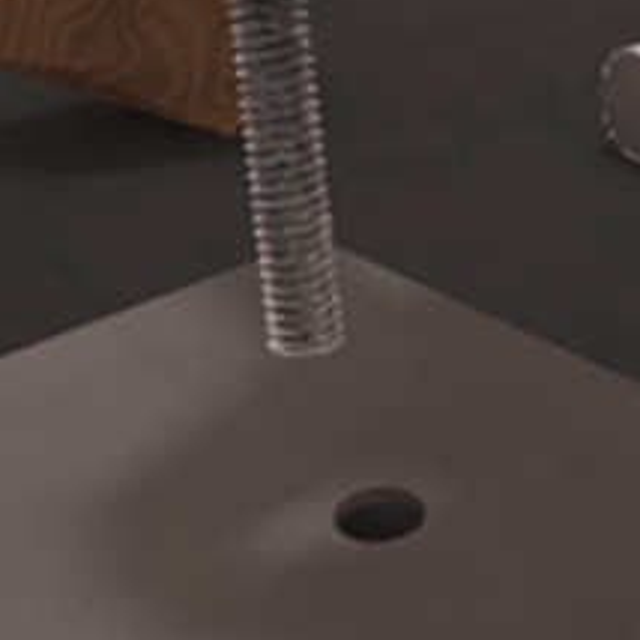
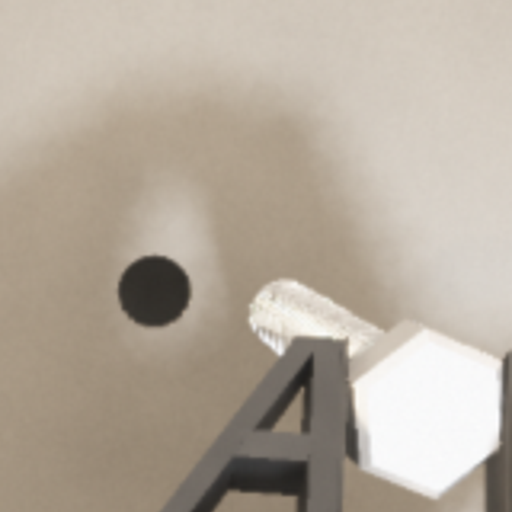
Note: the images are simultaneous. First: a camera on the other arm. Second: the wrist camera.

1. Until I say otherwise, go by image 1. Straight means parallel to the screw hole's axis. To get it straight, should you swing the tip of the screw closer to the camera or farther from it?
farther

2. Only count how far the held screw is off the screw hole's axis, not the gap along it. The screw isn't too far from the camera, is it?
Yes, it is.

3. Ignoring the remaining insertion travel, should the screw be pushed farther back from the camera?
No.

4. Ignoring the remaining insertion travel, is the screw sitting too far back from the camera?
Yes.

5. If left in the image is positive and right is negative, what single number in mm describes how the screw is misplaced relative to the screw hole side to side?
+6 mm

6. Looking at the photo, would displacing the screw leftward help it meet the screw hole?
No

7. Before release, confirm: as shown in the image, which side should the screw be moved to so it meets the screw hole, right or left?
Right

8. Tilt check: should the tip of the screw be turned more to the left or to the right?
left
